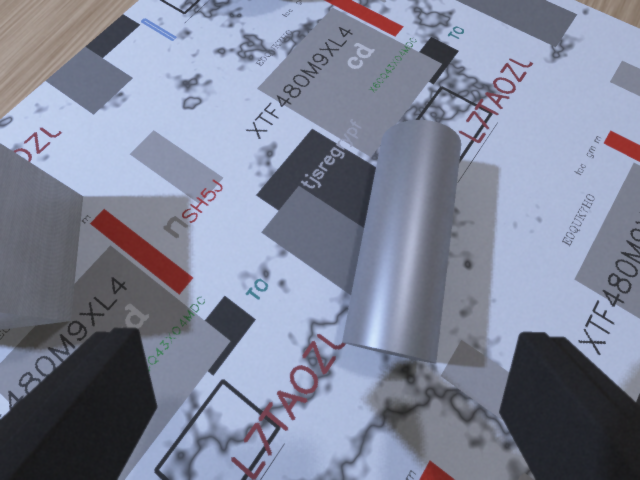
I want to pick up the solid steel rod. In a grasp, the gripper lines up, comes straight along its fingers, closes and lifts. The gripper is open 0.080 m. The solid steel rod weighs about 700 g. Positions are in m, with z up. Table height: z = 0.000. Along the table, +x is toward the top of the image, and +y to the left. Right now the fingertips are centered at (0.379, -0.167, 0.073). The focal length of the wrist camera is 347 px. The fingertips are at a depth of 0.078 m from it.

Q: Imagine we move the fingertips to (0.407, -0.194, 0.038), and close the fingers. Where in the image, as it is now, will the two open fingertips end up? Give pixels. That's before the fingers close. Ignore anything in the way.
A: (288, 277) and (523, 279)

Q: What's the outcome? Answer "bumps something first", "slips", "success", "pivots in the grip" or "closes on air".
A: slips
